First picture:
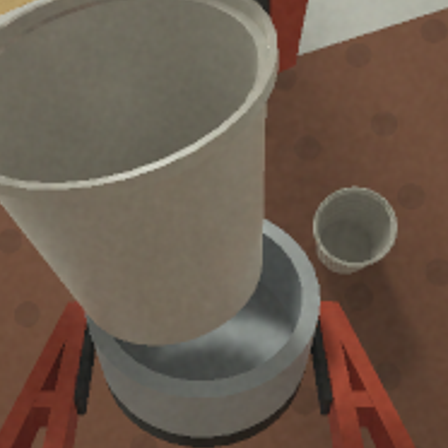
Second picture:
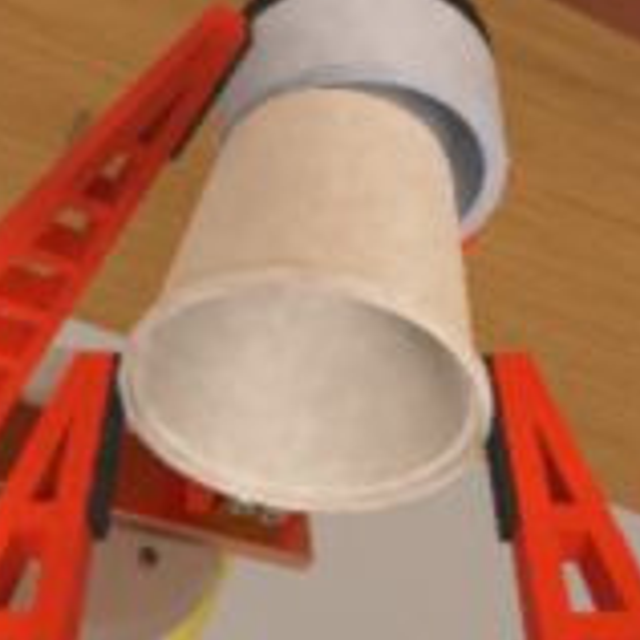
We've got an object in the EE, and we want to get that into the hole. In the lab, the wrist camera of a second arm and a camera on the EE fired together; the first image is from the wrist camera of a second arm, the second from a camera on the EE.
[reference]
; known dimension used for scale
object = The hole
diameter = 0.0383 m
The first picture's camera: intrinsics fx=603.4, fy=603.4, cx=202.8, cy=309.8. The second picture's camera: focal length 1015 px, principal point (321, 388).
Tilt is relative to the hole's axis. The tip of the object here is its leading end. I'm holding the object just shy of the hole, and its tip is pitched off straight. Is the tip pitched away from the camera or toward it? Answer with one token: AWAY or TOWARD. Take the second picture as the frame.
AWAY
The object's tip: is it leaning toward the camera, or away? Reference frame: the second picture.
away
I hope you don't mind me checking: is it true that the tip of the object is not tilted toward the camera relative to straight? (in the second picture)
Yes
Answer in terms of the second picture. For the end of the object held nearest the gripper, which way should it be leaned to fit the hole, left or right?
right
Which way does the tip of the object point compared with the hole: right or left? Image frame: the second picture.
Right
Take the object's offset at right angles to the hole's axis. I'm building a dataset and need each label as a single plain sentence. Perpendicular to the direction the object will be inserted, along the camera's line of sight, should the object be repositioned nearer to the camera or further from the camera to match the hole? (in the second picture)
It should be repositioned further from the camera.
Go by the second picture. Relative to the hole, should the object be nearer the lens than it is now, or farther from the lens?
Farther
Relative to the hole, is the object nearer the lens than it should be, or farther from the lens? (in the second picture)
Nearer
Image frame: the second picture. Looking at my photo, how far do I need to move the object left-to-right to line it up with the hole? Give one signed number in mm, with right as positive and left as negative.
+3.9 mm
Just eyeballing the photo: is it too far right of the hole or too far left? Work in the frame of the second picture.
It's too far left.
